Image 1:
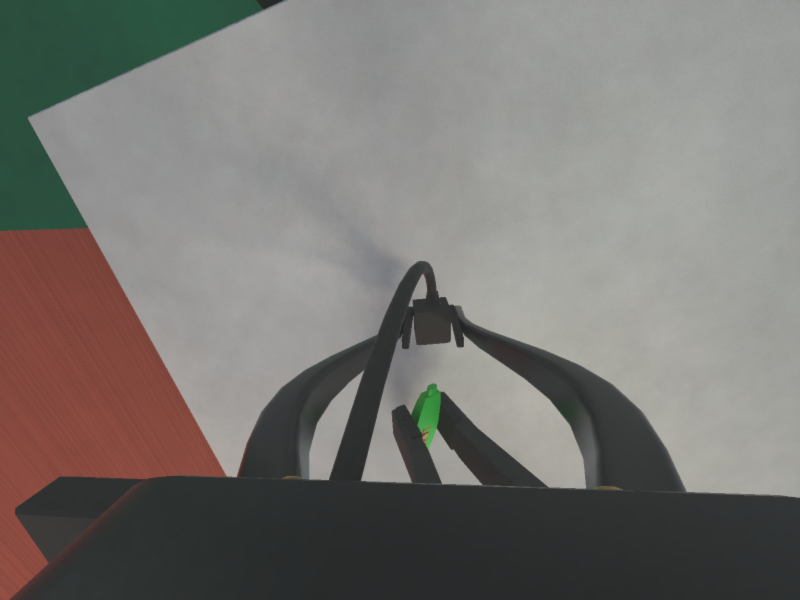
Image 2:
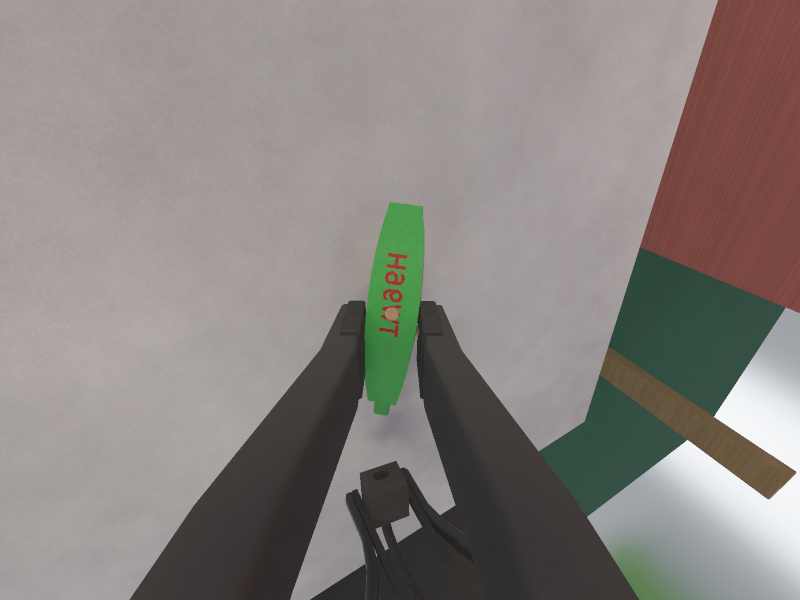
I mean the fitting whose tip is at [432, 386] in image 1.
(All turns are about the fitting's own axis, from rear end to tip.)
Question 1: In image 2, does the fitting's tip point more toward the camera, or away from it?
Away
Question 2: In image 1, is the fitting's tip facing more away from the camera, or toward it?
Toward
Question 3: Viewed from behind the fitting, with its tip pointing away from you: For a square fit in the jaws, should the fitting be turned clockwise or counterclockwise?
Counterclockwise
